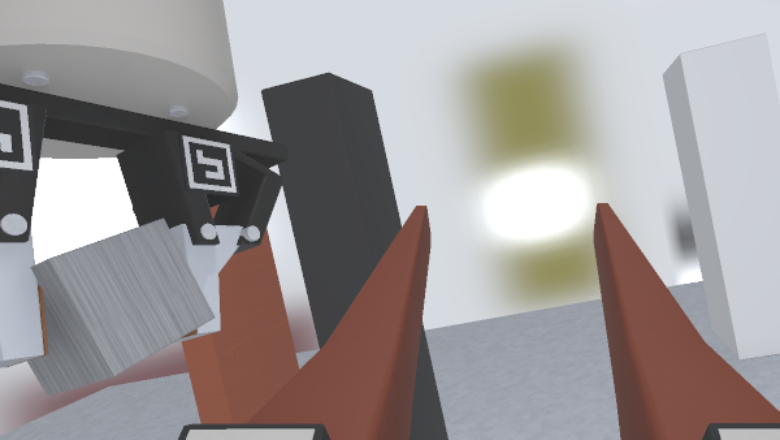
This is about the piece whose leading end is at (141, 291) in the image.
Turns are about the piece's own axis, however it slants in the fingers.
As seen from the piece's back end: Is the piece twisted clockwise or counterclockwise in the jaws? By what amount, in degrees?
clockwise, 21°

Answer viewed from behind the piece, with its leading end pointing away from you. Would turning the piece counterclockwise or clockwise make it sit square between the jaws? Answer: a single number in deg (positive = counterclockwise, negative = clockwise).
21
